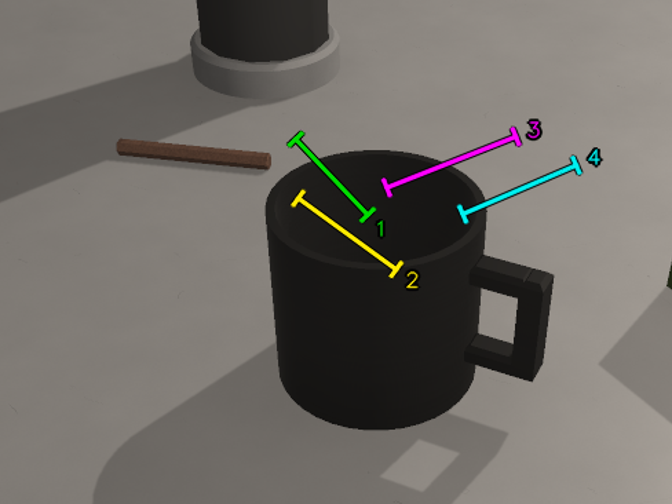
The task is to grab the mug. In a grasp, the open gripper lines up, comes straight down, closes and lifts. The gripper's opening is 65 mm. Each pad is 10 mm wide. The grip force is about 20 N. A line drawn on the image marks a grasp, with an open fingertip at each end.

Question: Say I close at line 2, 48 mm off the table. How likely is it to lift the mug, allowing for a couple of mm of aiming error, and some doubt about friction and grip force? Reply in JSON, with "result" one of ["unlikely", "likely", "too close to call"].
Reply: {"result": "likely"}
